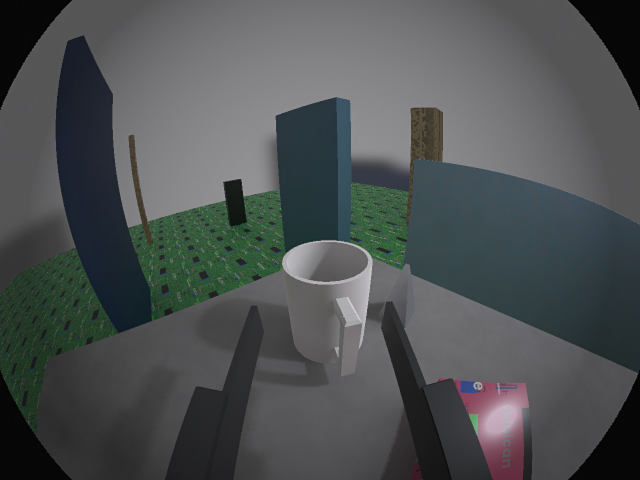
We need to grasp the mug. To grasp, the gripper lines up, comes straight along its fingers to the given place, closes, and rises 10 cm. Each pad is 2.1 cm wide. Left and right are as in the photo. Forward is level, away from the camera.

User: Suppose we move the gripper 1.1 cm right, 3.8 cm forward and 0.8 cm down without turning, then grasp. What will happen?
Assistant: It's held firmly, and lifts cleanly.
